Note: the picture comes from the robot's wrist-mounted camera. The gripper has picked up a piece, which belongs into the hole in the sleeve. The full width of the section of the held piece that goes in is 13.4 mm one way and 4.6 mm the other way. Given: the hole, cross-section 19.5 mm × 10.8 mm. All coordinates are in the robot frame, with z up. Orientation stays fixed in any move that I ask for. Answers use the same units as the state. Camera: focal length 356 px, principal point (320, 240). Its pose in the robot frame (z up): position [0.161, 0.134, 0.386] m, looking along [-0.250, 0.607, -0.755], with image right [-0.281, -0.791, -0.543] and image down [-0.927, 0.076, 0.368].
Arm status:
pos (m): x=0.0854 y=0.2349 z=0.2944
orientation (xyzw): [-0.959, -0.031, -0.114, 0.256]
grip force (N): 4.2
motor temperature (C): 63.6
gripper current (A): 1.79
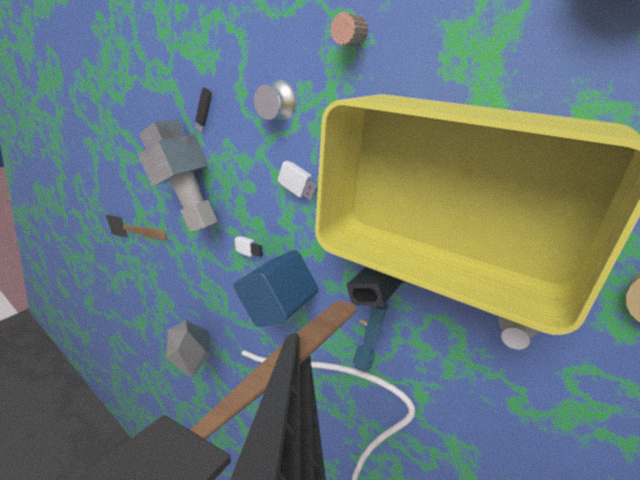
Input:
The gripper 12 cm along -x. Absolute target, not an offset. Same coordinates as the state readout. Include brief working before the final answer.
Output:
Now at x=0.0854 y=0.2349 z=0.2944
Move by x=-0.1200 y=0.0000 z=0.0000
x: 0.0854 - 0.1200 = -0.0346
y: 0.2349 + 0.0000 = 0.2349
z: 0.2944 + 0.0000 = 0.2944
=> x=-0.0346 y=0.2349 z=0.2944
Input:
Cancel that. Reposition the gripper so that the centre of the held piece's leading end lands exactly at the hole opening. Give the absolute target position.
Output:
x=0.0630 y=0.2577 z=0.2438
